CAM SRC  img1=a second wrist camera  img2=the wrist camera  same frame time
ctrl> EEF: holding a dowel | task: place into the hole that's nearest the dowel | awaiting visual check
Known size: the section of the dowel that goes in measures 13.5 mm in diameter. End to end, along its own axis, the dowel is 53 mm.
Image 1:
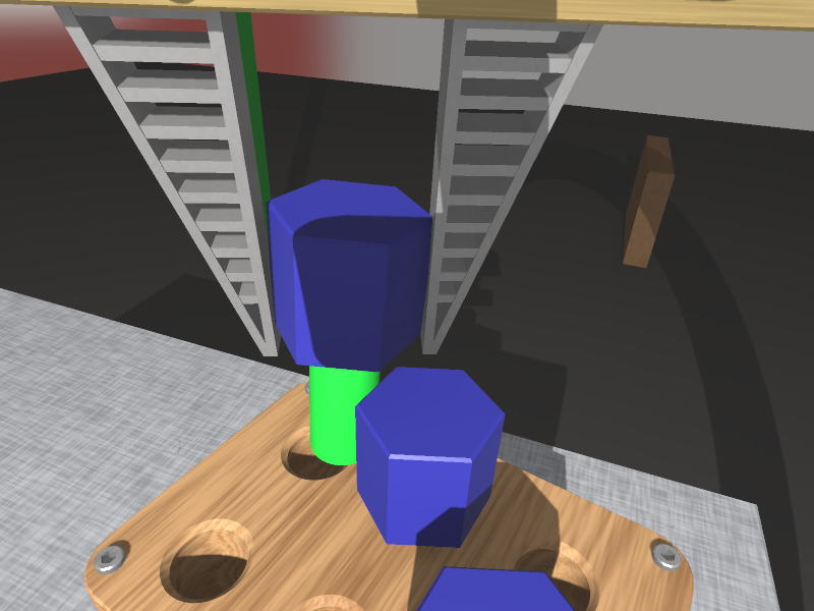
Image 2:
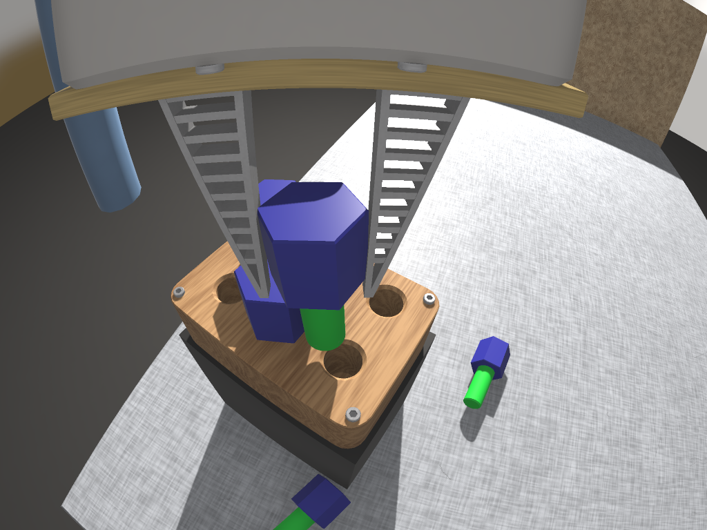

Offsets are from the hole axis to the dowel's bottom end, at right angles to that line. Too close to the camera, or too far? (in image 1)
Too close.
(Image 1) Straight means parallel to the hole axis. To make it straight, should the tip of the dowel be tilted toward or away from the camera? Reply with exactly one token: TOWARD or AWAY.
TOWARD
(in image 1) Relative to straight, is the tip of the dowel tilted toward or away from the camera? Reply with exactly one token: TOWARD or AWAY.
AWAY
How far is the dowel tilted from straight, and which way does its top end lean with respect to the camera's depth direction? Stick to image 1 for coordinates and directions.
1.9 degrees, top end toward the camera
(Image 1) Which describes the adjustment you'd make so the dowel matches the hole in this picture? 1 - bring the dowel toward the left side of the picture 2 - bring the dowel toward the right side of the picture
1
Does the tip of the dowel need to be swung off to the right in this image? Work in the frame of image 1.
Yes.
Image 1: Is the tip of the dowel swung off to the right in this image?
No.
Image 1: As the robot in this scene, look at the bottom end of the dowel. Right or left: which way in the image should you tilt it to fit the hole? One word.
right
